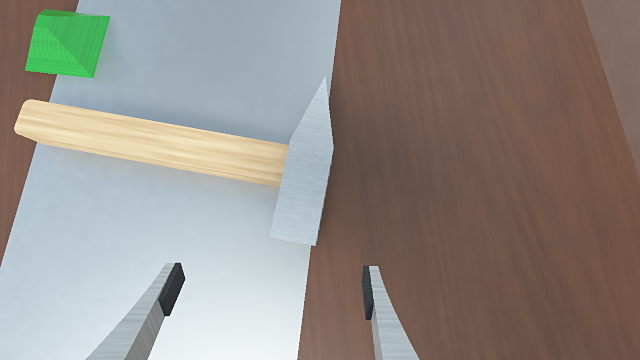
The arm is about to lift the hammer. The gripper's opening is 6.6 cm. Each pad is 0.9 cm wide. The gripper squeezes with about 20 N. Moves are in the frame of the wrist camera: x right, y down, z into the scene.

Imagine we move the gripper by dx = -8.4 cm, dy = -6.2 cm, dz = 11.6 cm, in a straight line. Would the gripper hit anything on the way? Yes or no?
Yes

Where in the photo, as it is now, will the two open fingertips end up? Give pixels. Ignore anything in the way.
[127, 138] and [221, 139]

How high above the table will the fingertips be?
1.8 cm

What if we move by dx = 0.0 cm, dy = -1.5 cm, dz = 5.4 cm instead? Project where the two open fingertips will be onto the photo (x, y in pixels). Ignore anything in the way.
[223, 215] and [349, 217]

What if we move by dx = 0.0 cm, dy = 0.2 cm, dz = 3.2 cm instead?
[210, 257] and [353, 259]
